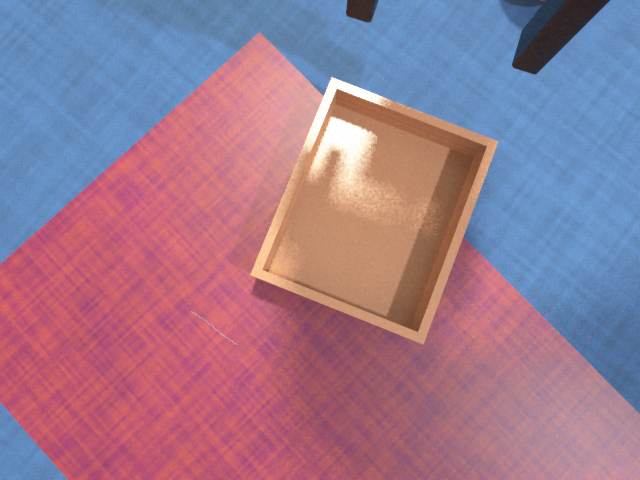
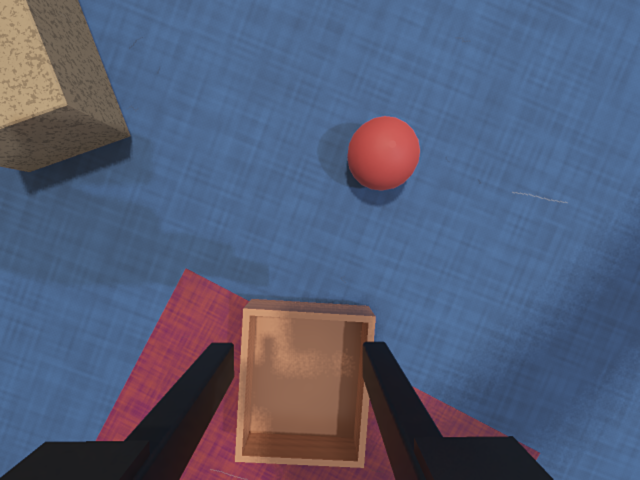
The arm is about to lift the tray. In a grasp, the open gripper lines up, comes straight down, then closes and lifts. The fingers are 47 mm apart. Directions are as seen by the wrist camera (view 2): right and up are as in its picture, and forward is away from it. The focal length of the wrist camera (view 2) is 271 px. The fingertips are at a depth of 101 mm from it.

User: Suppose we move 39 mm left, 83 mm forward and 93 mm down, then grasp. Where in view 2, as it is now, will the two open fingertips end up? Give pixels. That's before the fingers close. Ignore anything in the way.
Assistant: (216, 441) and (285, 440)

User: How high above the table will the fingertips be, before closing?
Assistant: 5 mm

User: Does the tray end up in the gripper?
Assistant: No.

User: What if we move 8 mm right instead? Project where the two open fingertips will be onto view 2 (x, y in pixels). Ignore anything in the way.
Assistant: (258, 359) and (384, 358)

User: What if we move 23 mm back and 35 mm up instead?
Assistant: (209, 270) and (374, 270)
